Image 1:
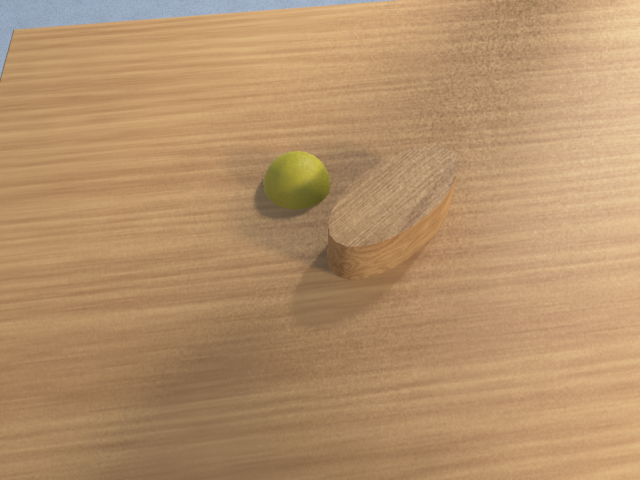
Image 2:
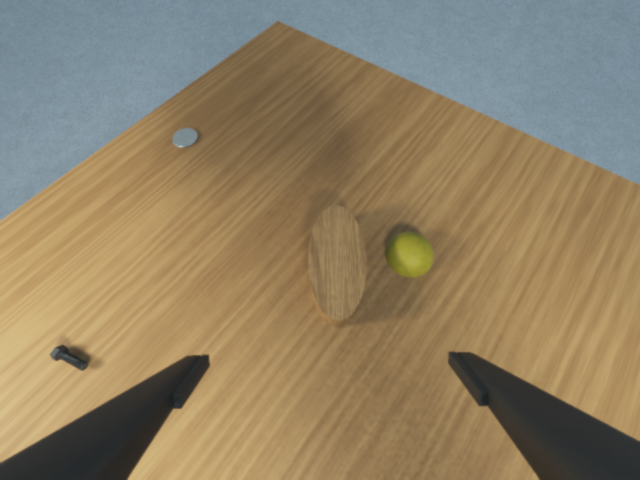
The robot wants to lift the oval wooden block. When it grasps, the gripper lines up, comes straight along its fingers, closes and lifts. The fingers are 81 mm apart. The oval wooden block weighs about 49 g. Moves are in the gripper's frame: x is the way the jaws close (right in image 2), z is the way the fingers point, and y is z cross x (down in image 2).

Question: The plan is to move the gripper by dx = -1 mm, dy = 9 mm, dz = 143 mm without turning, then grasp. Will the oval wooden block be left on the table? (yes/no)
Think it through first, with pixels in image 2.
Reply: Open fingertips: [274, 277] and [376, 275]
Their height above the table: 4 mm
Way in: clear.
The fingers overlap it by 29 mm from their tips.
Width at the pads: 41 mm
Once gripped, the pads press on it head-on.
Weight: about 49 g
Center of mass: [336, 264]
The pads can hold that.
Answer: no
